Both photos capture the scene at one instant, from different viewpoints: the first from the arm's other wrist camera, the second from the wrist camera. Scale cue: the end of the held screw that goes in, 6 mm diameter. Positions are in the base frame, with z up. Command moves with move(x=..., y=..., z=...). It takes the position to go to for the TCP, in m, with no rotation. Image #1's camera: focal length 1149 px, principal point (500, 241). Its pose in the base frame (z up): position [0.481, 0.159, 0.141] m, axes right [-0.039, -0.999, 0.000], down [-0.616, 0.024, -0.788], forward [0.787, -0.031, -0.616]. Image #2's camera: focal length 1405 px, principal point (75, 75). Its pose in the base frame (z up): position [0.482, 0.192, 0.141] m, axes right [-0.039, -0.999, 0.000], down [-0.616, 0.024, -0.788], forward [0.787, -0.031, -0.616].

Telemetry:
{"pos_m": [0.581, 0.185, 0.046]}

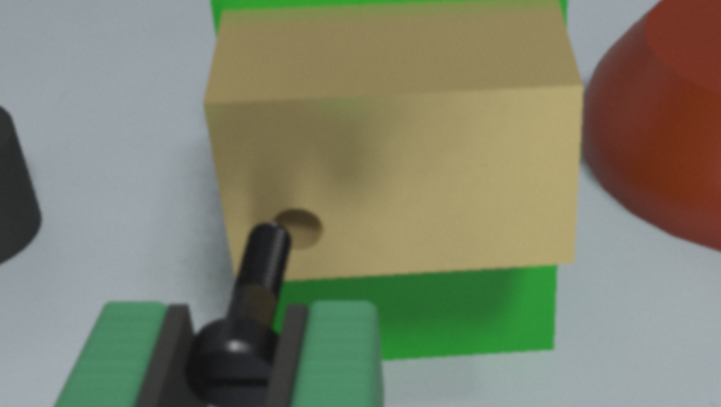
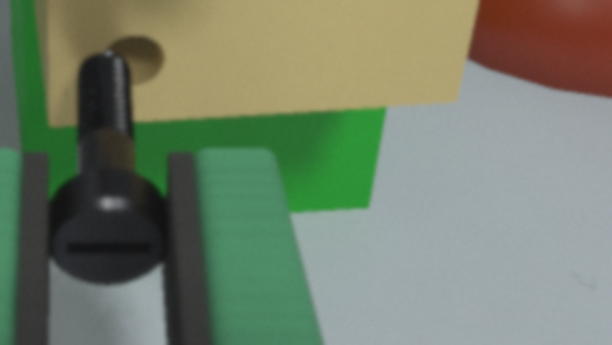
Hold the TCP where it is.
move(x=0.581, y=0.185, z=0.046)

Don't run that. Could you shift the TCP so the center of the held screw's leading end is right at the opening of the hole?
move(x=0.583, y=0.182, z=0.046)
